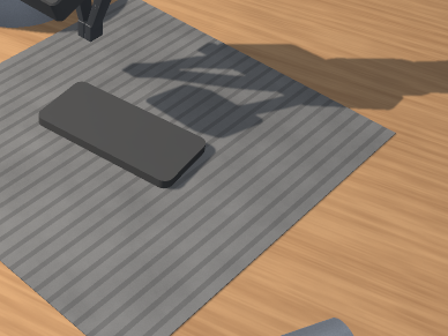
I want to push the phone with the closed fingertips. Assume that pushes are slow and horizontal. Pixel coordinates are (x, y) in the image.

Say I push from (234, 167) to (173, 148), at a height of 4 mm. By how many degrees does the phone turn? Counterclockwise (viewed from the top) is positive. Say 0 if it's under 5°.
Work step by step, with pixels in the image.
In the image, it goes mostly left.
The center of mass is at (120, 131).
The push's line passes through the center of mass.
Pushing left, through the center of mass, slides it with almost no turn.
Answer: 0
